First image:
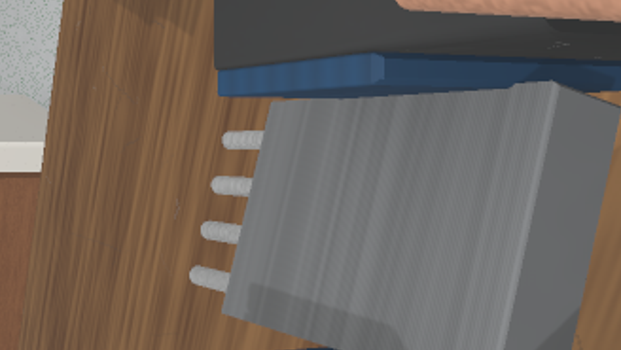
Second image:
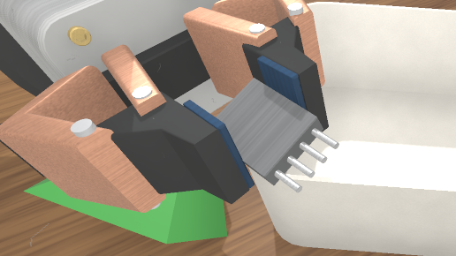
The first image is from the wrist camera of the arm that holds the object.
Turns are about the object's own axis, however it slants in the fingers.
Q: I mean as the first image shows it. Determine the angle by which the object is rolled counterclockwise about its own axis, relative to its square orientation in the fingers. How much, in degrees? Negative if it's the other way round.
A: -15.6
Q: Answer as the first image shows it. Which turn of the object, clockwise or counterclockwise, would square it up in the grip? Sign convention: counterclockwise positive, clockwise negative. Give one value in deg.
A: 15.6
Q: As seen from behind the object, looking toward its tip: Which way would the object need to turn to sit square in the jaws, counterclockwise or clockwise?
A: counterclockwise
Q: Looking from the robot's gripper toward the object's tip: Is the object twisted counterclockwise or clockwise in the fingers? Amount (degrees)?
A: 15.6 deg clockwise
